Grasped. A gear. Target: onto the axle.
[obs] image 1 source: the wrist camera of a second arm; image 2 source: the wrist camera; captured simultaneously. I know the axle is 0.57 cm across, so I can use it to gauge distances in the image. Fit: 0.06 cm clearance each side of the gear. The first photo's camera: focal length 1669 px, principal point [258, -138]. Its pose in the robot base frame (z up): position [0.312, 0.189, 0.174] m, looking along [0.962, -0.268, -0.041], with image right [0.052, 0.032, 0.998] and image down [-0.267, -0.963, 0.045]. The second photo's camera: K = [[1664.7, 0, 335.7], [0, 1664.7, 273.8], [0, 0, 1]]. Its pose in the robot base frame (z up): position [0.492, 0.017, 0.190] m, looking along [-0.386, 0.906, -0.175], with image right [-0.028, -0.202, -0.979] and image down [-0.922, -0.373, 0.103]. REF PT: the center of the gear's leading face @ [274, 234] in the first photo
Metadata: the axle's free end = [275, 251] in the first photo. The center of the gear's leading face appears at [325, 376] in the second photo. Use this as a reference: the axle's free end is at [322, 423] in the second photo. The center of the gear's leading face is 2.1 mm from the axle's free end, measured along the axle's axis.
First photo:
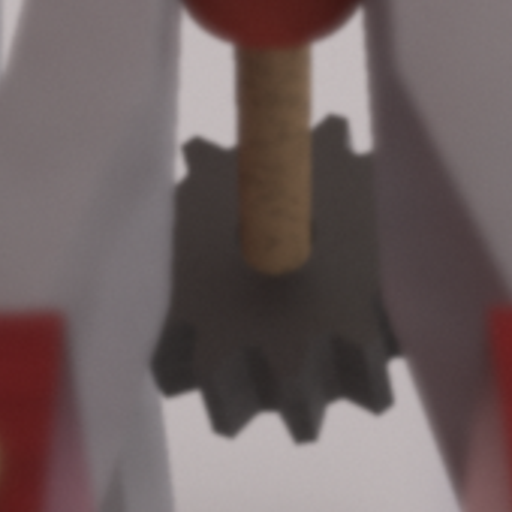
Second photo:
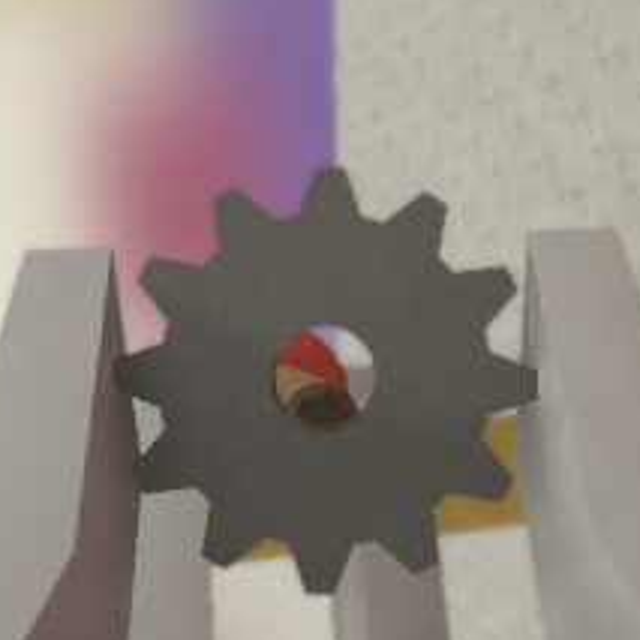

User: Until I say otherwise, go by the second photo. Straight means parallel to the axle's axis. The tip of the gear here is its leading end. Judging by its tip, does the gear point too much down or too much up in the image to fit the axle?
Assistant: down
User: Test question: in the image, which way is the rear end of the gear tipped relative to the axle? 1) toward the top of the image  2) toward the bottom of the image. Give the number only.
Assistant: 1
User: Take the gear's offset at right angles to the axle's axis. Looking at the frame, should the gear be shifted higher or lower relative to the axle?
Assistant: Lower
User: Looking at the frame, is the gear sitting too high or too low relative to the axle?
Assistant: Too high
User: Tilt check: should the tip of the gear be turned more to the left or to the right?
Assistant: left
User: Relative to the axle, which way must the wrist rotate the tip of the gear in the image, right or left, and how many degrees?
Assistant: Left, 8 degrees
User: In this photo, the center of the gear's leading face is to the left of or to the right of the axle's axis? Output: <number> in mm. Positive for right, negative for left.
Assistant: -0.1
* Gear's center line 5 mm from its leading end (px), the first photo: [283, 269]
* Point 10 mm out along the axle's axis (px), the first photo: [276, 326]
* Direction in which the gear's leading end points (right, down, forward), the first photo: [-0.16, -0.75, -0.64]
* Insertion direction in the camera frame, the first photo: [-0.02, -0.79, -0.61]
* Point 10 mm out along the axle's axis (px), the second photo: [343, 435]
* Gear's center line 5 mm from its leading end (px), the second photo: [325, 377]
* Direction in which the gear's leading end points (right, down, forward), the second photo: [-0.01, 0.04, 1.00]
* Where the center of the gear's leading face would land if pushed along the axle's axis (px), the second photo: [320, 374]
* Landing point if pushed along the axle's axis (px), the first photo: [274, 218]
